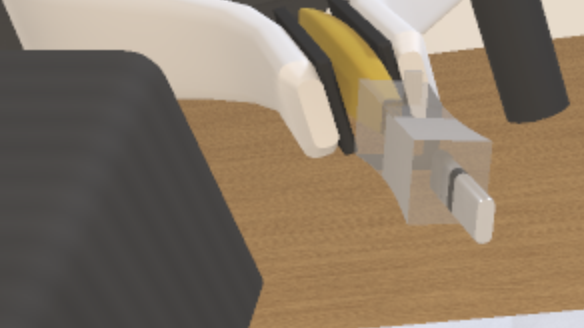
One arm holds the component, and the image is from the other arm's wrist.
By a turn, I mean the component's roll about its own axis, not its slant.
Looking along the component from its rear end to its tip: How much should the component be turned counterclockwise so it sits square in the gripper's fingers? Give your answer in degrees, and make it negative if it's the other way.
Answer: -19
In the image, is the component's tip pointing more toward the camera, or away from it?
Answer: toward
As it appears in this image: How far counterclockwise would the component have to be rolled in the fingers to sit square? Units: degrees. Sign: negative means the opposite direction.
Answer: 19
